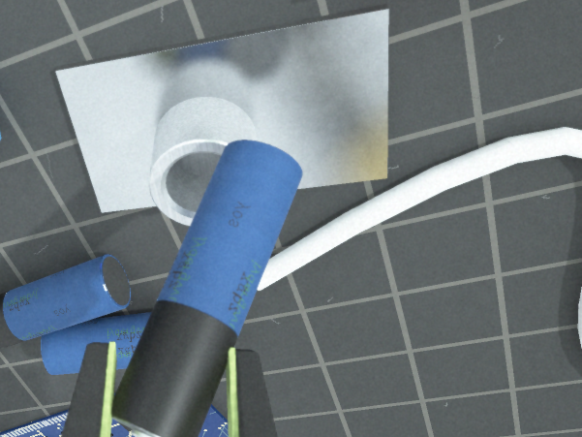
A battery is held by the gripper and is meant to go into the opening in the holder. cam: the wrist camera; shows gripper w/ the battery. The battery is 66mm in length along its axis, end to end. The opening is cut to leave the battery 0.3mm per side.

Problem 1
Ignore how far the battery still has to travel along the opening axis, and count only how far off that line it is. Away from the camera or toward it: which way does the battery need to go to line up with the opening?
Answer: away

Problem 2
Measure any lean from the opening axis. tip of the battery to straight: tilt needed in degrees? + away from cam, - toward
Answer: +27°

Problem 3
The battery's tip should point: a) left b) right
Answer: a

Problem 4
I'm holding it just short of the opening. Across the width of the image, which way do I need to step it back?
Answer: To the left.

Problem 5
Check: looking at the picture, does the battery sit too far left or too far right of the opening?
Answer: Too far right

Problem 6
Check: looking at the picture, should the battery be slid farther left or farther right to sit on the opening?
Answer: Farther left
